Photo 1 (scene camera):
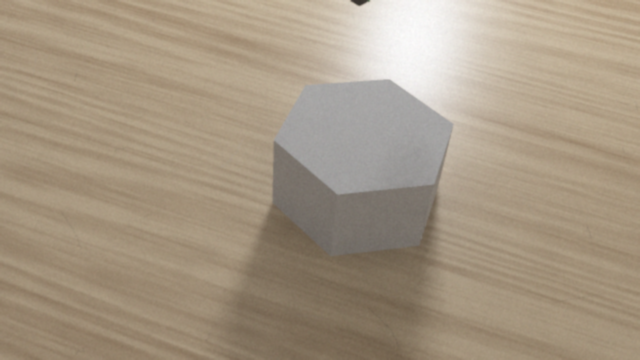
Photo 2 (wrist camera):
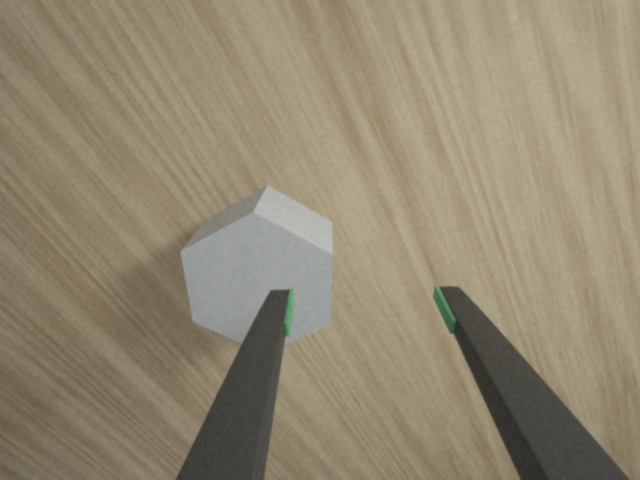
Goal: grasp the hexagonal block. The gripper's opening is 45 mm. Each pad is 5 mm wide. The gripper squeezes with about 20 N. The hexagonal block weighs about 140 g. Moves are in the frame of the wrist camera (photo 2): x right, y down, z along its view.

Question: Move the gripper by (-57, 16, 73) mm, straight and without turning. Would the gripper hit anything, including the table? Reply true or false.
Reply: true

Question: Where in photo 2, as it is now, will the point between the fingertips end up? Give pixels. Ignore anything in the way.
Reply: (239, 302)

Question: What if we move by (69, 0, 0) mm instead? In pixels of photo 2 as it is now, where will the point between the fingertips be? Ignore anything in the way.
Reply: (576, 292)

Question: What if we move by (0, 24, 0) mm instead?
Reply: (363, 367)

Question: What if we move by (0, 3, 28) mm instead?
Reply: (354, 290)

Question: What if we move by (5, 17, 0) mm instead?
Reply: (378, 343)

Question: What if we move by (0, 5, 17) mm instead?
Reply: (357, 300)

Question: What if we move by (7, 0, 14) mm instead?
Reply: (378, 286)

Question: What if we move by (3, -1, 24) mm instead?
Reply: (362, 281)

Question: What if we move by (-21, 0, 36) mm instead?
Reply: (302, 279)
